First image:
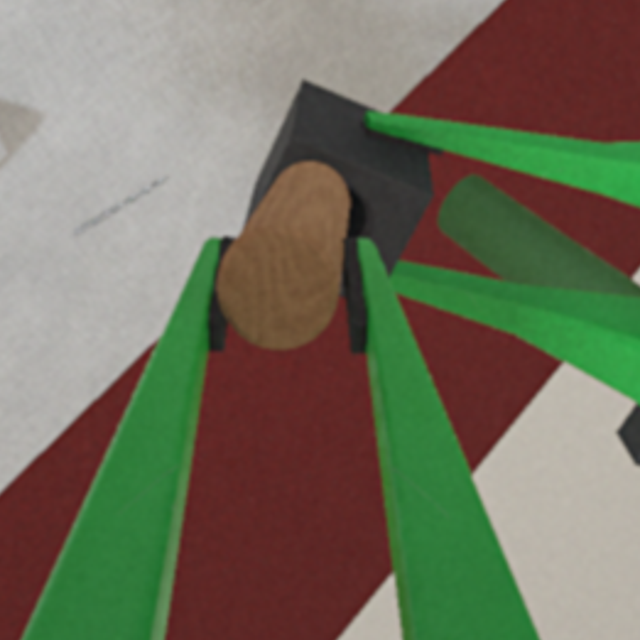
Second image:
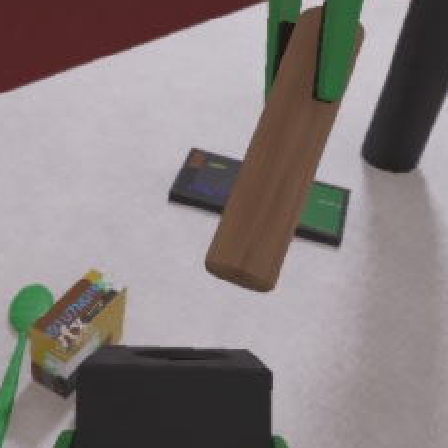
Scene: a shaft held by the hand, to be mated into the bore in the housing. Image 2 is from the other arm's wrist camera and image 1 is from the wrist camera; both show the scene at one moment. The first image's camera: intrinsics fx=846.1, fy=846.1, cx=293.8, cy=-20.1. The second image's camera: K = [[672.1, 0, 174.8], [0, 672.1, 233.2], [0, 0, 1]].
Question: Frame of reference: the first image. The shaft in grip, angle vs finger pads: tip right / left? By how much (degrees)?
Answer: Right, 5°
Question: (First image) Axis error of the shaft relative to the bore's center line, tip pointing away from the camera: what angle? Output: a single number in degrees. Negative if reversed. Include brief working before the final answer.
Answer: If it were straight, the shaft would be seen about 32° from end-on
It's seen about 11° from end-on
Its rear end leans 32 - 11 = 21° towards the camera, so its tip points away from the camera
Answer: 21
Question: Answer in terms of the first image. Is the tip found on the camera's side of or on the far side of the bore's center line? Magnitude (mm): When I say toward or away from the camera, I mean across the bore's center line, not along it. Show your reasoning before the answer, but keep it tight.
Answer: The first image: tip at [310, 200], bore at [330, 219]
The second image: tip at [237, 280], bore at [181, 354]
Let g be the gap along the axis, d the offset away from the first image's camera, and s the offset to the right in the first image
s ≈ -4.4 mm
In the first image it looks -3.1 mm out along the axis: 0.54 g + 0.84 d + 0.02 s = -3.1
In the second image it looks 14.7 mm out along the axis: 0.99 g - 0.03 d - 0.1 s = 14.7
Solving: g = 14.0 mm, d = -12.6 mm
Answer: Camera's side, 12.6 mm
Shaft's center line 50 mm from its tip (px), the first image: [284, 267]
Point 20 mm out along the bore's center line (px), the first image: [324, 279]
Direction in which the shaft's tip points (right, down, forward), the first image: [0.09, 0.08, 0.99]
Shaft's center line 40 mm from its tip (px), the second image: [303, 104]
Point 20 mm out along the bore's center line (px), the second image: [184, 246]
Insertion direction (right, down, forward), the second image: [-0.03, 1.00, -0.07]
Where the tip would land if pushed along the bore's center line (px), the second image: [235, 351]
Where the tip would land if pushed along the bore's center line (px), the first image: [315, 164]
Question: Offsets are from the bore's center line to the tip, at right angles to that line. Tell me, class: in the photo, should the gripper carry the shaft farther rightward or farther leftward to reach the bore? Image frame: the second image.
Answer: It should carry it farther leftward.
